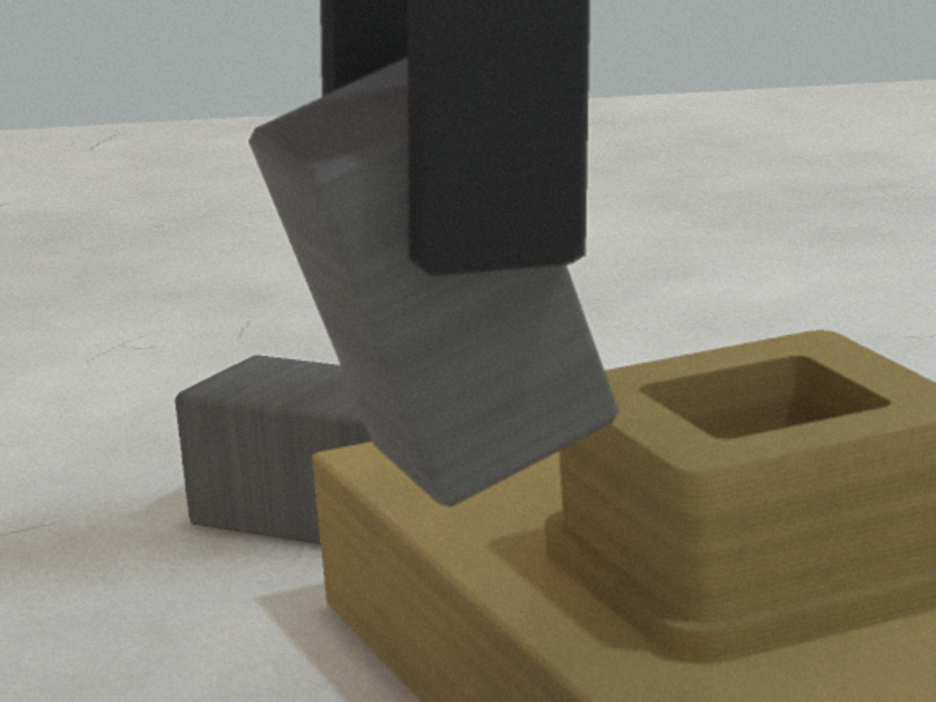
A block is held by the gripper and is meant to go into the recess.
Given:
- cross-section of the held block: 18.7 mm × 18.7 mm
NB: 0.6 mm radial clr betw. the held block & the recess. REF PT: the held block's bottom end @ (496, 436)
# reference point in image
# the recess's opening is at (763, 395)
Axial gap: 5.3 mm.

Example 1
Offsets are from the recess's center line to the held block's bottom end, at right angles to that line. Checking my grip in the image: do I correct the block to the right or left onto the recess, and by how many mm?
Right, 26 mm
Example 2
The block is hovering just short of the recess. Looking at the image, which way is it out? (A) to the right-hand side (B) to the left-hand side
B
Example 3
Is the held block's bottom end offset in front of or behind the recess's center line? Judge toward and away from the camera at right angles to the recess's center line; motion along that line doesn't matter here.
in front
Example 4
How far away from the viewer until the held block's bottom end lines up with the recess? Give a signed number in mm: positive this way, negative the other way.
23
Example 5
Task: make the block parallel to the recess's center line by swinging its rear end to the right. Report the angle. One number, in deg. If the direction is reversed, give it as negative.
15
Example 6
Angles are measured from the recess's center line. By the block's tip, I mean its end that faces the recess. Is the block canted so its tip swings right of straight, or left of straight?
Right
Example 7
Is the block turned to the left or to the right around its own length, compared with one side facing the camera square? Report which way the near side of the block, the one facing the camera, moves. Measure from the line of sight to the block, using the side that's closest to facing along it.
right
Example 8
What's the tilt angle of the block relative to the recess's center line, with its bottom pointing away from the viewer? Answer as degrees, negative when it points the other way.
8
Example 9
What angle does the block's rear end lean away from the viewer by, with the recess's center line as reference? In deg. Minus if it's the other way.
-8
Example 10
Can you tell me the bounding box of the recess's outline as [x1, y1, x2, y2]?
[632, 353, 897, 441]
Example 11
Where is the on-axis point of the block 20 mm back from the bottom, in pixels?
(423, 246)
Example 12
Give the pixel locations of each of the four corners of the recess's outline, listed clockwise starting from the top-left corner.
(632, 386), (802, 353), (897, 404), (719, 441)
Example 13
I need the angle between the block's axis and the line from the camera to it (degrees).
64
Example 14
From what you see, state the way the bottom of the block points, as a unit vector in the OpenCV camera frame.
[0.29, 0.84, 0.47]
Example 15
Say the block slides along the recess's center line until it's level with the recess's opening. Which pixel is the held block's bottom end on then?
(500, 489)
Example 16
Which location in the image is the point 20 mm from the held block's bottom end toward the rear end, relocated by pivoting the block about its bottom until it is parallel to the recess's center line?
(481, 226)
